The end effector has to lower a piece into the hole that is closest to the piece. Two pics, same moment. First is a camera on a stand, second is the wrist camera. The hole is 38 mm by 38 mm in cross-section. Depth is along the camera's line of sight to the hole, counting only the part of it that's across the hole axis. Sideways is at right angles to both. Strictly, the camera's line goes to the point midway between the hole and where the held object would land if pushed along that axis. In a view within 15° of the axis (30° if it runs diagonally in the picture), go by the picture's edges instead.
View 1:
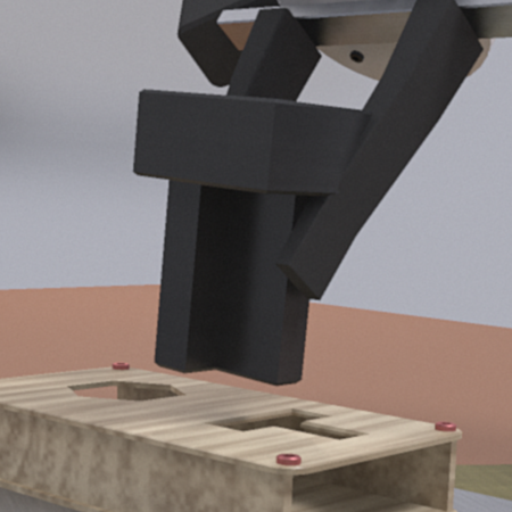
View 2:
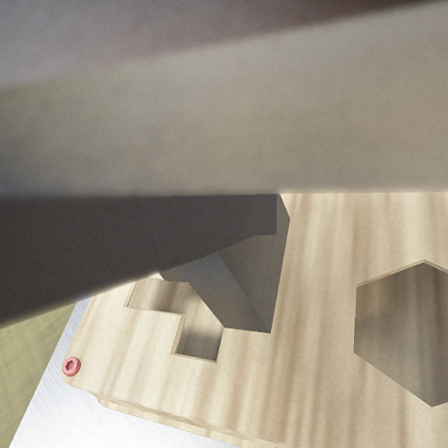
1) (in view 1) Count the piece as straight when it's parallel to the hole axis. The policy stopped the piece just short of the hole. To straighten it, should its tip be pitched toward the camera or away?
Its tip should be pitched toward the camera.
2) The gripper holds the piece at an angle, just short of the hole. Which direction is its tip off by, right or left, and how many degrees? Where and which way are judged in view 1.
Left, 3 degrees
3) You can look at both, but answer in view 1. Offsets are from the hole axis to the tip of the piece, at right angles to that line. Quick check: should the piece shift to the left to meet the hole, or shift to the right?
It should shift to the right.
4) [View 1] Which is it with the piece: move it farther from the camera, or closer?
Move it closer to the camera, 10.0 mm.
